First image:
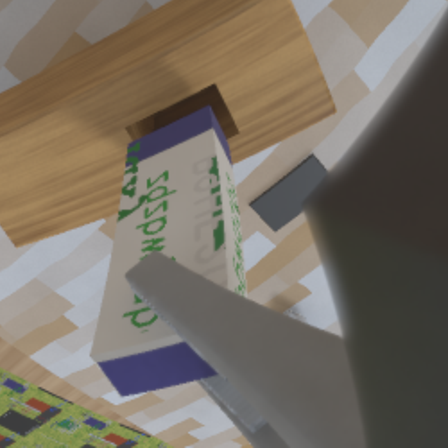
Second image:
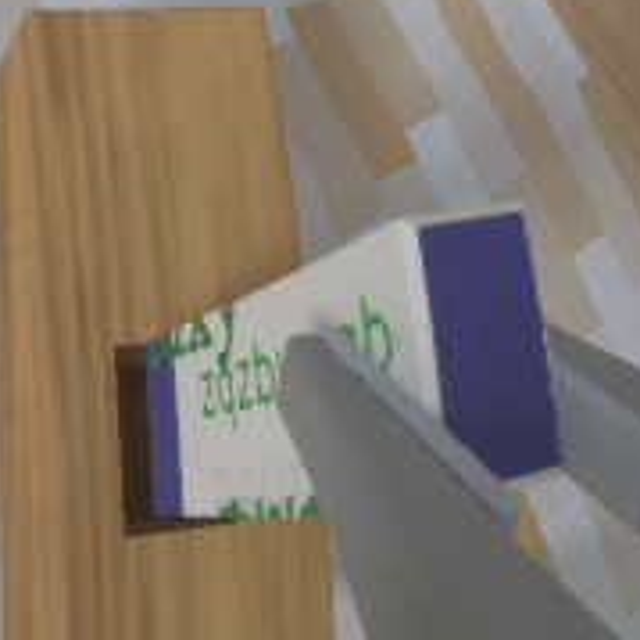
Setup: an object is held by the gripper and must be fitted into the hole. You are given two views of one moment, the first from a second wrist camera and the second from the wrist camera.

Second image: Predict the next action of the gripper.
It's lined up and straight, so push it straight in.
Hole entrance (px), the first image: [182, 130]
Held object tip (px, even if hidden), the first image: [178, 142]
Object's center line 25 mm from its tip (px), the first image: [179, 203]
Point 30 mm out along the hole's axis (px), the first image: [184, 201]
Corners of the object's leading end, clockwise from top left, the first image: [133, 143], [207, 107], [223, 141], [150, 173]
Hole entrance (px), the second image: [177, 435]
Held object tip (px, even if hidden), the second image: [193, 424]
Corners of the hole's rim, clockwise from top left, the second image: [113, 345], [225, 335], [239, 522], [123, 538]
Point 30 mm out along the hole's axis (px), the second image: [269, 418]
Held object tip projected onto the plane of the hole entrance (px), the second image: [179, 427]
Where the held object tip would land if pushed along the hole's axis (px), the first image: [178, 131]
